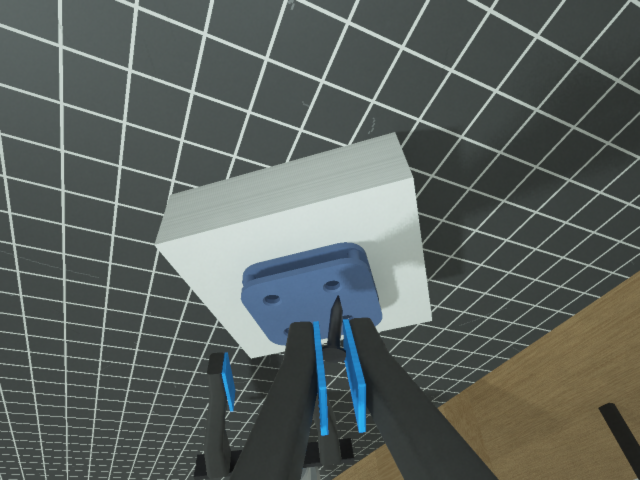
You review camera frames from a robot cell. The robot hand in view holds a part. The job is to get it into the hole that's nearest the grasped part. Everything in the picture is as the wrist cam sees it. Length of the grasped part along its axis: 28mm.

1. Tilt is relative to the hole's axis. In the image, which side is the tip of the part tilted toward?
Right
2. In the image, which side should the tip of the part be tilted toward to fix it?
Left
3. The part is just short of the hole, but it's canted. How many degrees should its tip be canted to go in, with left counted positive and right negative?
+10°
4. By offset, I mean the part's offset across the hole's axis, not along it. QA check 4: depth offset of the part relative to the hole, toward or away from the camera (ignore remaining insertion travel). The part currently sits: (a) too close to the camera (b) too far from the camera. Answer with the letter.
a
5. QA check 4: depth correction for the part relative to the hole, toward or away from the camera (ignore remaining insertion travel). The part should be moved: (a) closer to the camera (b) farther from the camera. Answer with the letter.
b
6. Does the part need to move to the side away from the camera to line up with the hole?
Yes
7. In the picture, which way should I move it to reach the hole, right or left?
left
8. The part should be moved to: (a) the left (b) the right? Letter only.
a
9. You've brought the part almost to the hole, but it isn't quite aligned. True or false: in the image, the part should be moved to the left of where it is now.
True
